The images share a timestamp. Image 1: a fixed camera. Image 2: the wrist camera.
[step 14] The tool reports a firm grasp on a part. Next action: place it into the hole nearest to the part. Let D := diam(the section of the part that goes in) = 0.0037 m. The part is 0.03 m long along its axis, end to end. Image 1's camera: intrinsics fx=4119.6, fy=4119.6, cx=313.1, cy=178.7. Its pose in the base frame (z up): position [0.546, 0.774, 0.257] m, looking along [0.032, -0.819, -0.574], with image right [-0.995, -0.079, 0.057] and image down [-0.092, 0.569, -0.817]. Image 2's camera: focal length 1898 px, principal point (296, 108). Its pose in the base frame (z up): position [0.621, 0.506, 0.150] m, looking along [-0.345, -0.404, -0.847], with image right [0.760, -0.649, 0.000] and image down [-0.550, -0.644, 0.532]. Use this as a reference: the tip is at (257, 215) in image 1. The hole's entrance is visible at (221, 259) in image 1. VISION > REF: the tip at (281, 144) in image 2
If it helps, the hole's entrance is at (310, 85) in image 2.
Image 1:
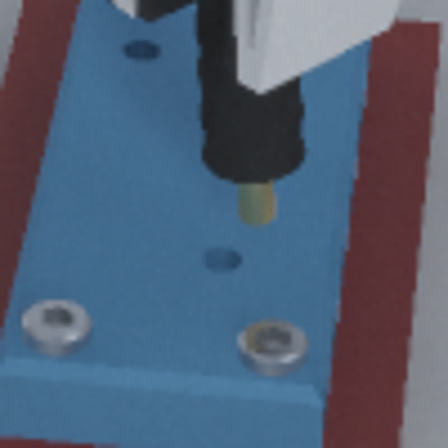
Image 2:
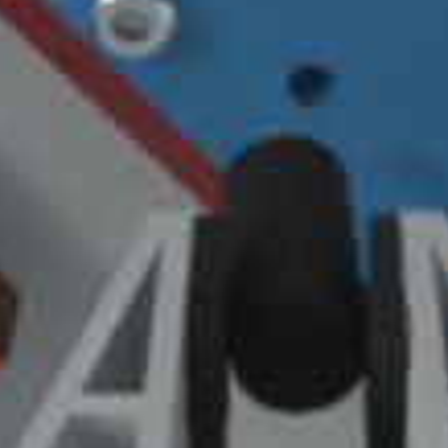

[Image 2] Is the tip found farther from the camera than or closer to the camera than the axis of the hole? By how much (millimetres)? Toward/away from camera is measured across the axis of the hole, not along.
Farther, 2.2 mm
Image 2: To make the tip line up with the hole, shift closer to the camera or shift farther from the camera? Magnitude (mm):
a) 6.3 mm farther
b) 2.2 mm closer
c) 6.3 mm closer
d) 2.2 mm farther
b
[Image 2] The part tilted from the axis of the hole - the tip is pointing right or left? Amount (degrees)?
Left, 2.7°
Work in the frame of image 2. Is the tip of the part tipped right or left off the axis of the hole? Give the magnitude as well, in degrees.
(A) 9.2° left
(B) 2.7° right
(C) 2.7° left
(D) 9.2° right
C
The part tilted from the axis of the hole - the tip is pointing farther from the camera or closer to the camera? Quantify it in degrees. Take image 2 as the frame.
Farther, 4.5°
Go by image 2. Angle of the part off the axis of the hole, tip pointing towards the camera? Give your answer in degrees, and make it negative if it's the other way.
-4.5
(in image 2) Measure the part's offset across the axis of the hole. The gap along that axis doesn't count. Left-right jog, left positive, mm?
-2.5 mm
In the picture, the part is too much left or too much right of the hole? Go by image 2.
Too much left
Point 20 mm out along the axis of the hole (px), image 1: (230, 94)
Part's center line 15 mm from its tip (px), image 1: (250, 92)
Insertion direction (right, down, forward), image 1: [-0.06, 0.82, 0.57]
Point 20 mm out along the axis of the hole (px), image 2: (312, 223)
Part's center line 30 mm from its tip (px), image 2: (299, 355)
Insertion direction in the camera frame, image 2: [0.00, -0.53, 0.85]
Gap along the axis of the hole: 5.7 mm
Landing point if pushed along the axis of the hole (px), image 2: (281, 108)
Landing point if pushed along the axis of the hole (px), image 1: (254, 261)
